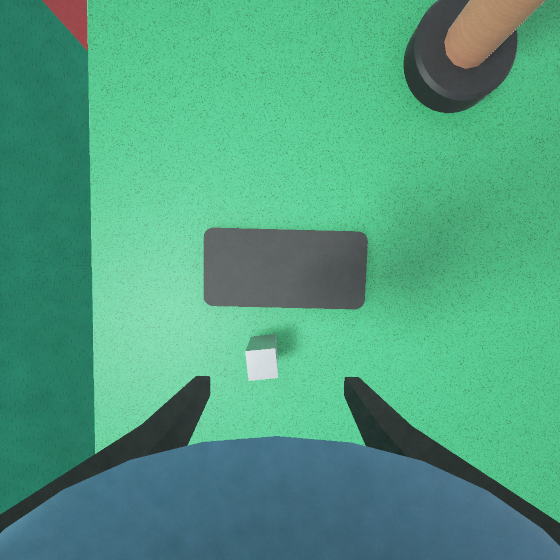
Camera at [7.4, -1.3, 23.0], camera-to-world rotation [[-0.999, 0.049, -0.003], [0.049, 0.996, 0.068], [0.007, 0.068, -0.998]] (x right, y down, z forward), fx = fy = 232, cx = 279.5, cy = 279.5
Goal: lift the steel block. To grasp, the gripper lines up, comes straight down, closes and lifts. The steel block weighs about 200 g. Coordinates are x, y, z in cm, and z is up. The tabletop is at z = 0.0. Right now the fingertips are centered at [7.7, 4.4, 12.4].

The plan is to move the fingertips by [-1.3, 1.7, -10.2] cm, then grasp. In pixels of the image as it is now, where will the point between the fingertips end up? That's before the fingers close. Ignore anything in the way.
[292, 344]

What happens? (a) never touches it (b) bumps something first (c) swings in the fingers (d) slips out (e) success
b

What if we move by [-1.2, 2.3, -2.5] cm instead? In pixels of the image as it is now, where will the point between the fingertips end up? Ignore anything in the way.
[300, 400]

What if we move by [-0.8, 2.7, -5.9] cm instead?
[289, 378]
